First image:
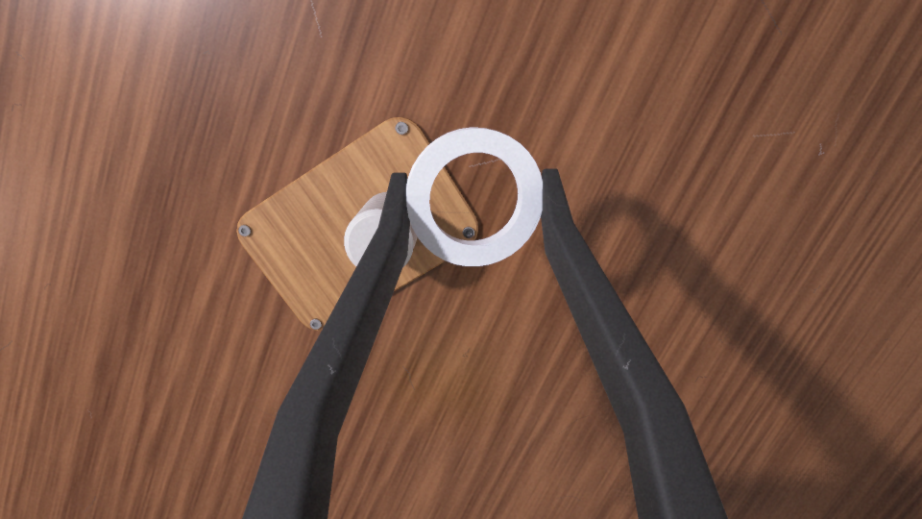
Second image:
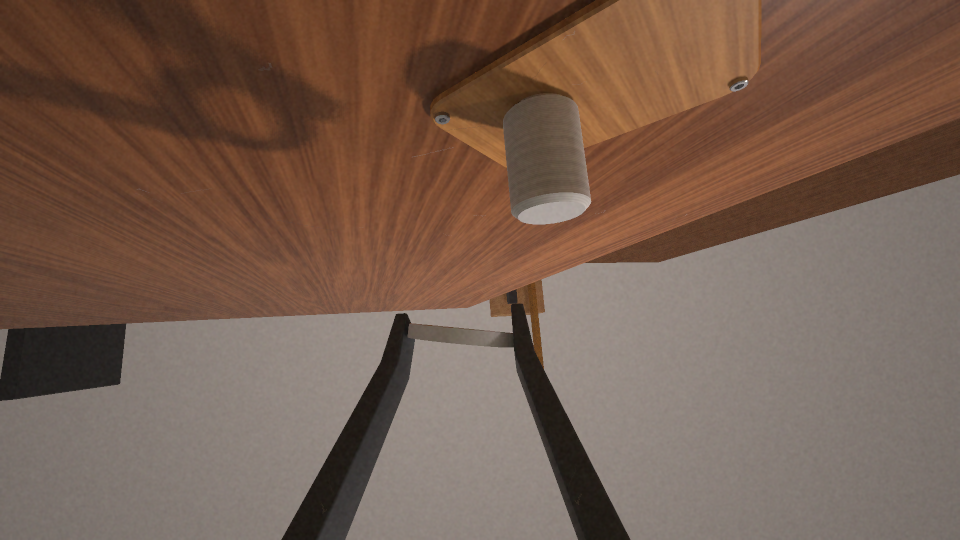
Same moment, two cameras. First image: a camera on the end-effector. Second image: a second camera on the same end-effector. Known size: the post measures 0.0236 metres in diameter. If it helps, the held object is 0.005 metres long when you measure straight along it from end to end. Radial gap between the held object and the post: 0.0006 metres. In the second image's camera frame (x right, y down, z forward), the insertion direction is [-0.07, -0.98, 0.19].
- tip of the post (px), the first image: [377, 244]
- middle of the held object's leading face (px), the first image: [473, 196]
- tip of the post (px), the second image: [551, 214]
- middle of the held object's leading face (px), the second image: [462, 328]
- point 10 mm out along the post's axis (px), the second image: [554, 246]
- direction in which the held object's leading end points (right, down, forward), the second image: [0.09, -0.98, 0.16]
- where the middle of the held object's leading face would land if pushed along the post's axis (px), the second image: [456, 243]
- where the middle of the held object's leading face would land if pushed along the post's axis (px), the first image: [473, 177]

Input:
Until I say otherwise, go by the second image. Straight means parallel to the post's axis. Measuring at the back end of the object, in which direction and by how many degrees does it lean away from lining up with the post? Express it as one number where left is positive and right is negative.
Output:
+10°

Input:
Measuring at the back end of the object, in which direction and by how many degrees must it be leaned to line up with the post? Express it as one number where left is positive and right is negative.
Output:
-10°

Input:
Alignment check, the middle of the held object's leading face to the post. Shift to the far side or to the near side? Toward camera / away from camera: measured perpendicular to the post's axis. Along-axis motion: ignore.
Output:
near side

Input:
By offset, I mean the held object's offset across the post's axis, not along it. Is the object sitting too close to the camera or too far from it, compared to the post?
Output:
Too far

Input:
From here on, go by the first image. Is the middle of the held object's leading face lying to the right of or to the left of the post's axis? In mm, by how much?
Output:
right, 31.8 mm

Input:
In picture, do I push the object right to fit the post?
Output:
No
